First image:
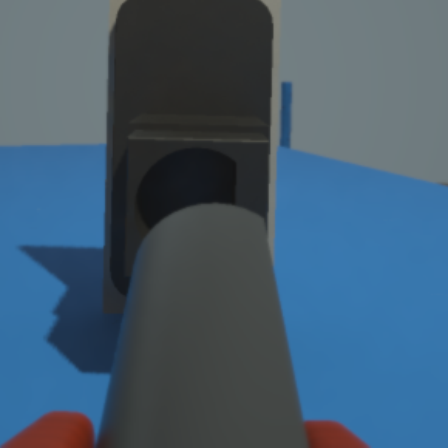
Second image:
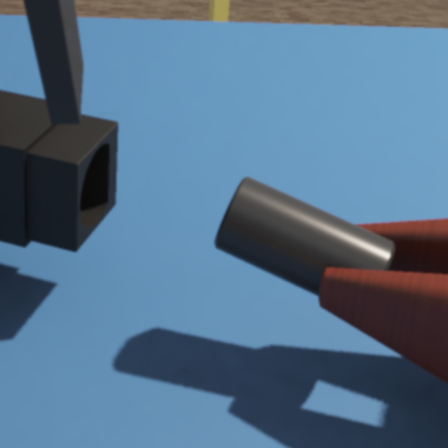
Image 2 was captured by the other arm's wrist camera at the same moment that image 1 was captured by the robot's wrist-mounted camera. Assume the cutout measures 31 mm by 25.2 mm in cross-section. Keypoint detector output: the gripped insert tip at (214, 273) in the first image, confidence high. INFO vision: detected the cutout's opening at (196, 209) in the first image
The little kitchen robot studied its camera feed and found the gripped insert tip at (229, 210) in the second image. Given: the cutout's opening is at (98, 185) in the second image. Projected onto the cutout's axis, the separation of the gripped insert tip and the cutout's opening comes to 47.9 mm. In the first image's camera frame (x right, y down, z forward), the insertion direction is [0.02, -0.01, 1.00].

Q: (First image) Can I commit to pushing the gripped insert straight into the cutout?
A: No. Swing the gripped insert's rear end 14° toward the top of the picture, pivoting on its tip. Move the gripped insert 3.4 mm to the left. Then guide it straight in.
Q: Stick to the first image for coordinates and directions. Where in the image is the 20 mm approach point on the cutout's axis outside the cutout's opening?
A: (195, 230)
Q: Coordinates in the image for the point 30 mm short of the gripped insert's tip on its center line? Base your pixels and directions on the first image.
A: (217, 410)
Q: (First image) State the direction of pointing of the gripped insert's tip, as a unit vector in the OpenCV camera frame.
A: [0.02, -0.25, 0.97]
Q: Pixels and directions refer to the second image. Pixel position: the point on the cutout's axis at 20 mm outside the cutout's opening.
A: (150, 197)
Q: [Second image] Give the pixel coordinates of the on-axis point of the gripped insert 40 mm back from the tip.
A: (336, 260)
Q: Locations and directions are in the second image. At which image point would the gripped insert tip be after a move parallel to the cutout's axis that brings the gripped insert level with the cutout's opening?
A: (102, 181)
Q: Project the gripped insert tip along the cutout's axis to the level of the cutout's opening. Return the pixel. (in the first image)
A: (210, 210)
